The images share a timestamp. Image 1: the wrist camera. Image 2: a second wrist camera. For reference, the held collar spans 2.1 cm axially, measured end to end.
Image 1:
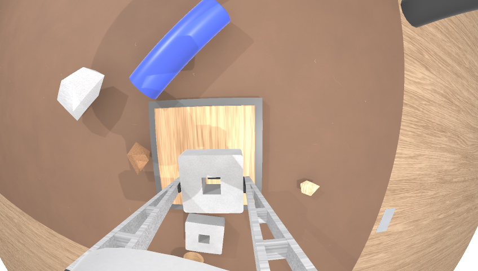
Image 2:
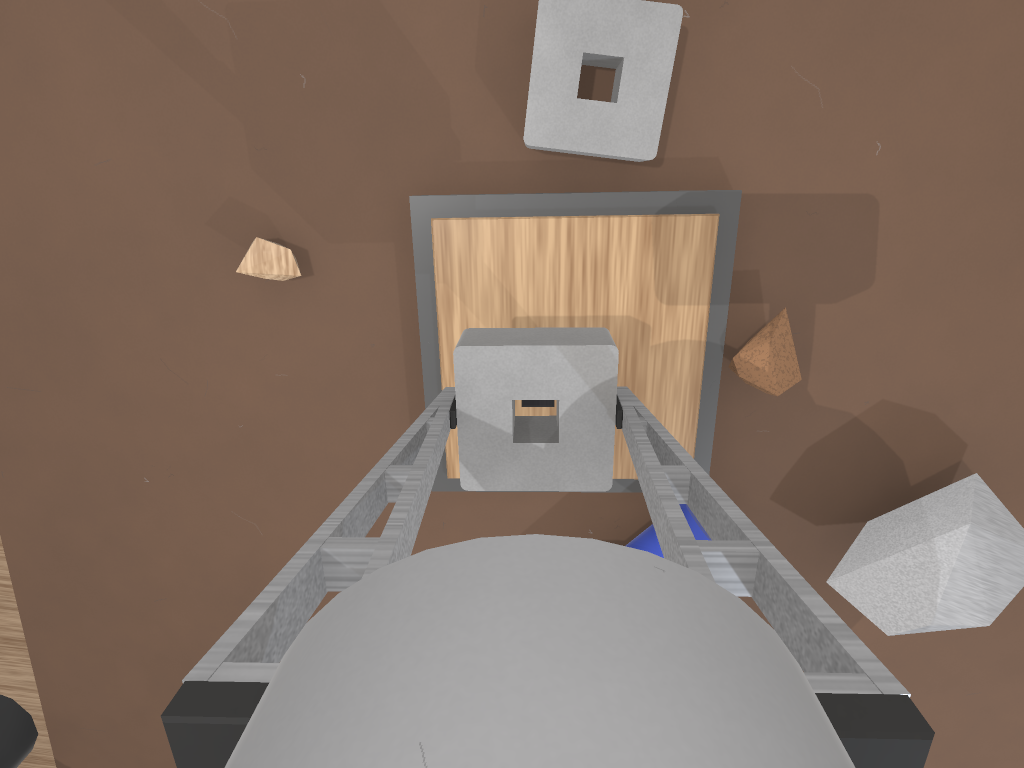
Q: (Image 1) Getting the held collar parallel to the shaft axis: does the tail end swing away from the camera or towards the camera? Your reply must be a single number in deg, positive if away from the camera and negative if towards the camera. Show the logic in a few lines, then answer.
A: If it were straight, the held collar would be seen about 21° from end-on
It's seen about 21° from end-on
Its tail end leans 21 - 21 = 0°
Answer: 0

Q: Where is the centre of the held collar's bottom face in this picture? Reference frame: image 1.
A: [213, 176]

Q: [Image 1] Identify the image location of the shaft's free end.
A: [213, 173]

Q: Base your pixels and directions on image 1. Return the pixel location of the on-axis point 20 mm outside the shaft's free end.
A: [211, 181]

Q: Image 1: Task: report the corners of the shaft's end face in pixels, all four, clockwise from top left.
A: [207, 168], [218, 168], [219, 178], [208, 178]

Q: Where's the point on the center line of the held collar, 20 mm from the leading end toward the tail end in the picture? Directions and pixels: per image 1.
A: [211, 185]

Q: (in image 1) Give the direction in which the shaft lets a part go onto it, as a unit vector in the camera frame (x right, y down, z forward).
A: [-0.03, -0.14, 0.99]

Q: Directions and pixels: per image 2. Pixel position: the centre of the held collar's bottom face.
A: [535, 396]

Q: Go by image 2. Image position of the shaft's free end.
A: [537, 392]

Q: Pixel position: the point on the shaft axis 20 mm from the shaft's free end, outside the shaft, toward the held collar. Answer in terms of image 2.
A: [538, 415]

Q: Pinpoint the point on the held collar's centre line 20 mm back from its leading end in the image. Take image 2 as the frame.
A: [535, 420]

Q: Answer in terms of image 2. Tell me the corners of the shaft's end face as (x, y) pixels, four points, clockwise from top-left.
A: [523, 379], [552, 379], [551, 405], [523, 405]

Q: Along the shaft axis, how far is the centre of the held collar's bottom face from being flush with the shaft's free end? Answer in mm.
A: 5.7 mm

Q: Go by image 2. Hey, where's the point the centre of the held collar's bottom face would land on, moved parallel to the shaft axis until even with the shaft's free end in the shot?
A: [535, 390]

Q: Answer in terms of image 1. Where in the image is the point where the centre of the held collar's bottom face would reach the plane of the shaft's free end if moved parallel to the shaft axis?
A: [214, 174]

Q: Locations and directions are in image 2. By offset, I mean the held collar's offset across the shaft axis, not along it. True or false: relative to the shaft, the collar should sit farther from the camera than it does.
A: True

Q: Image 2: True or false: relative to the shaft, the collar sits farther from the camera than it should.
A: False
